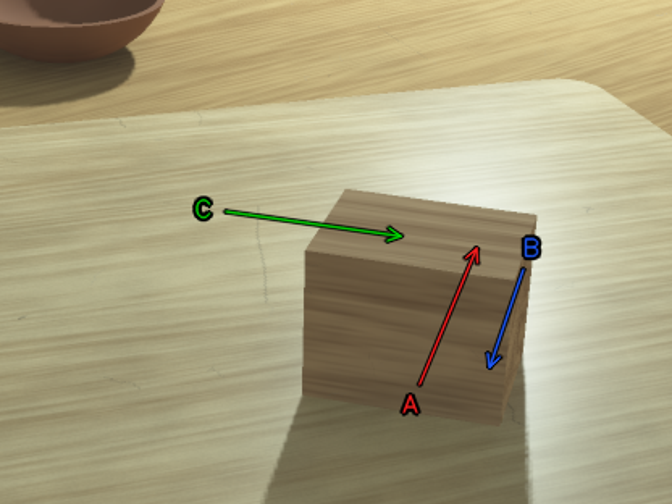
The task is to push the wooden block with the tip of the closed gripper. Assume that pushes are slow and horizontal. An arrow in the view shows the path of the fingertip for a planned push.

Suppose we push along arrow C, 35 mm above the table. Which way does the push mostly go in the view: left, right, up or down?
right

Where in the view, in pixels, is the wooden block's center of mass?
[420, 304]

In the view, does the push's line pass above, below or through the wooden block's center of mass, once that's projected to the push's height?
Above it

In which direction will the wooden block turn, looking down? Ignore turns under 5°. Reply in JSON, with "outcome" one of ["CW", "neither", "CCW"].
{"outcome": "CW"}
